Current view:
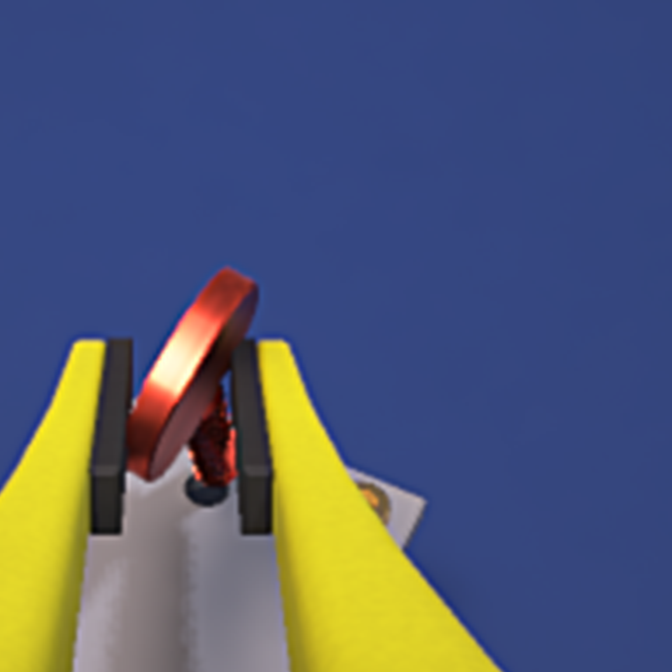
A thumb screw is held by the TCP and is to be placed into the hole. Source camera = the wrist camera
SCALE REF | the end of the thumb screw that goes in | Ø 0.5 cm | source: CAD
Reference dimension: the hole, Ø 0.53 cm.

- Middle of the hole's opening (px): [206, 488]
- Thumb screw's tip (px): [216, 466]
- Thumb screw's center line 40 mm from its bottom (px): [191, 373]
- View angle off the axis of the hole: 41°
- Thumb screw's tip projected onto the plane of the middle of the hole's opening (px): [216, 484]

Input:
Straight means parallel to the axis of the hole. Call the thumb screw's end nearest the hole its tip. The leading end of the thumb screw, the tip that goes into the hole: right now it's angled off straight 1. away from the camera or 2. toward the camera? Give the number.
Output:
1

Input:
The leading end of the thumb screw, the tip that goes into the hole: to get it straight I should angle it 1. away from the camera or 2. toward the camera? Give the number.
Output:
2
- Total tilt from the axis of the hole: 32°
